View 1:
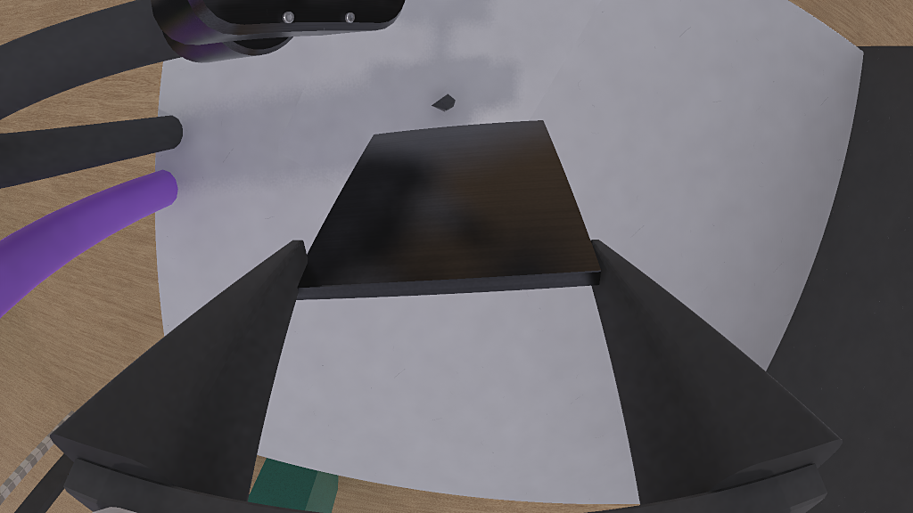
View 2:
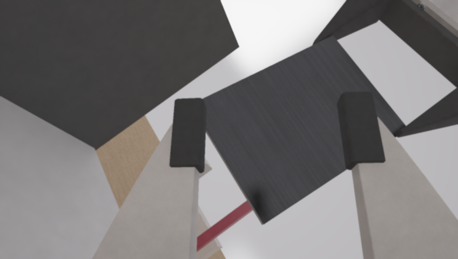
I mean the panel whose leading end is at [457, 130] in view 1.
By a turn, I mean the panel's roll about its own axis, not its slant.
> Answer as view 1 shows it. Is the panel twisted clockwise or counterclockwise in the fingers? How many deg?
counterclockwise, 6 deg
